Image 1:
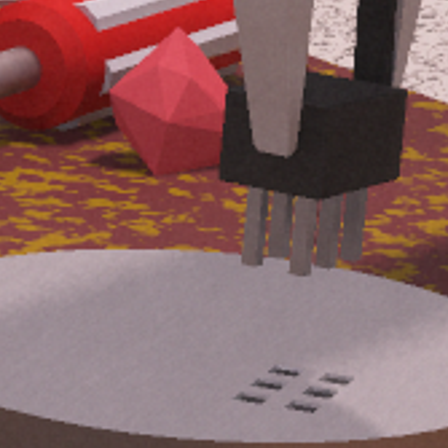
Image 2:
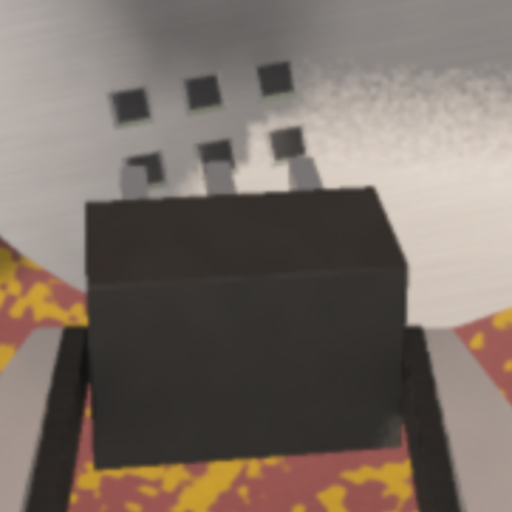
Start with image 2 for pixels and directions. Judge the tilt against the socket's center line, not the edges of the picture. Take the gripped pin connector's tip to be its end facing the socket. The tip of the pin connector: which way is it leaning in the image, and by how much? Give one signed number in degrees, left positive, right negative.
3°
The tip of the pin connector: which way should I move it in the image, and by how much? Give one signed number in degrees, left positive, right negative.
-3°
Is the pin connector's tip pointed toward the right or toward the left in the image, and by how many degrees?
Toward the left, 3°
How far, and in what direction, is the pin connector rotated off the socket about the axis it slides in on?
10 degrees clockwise
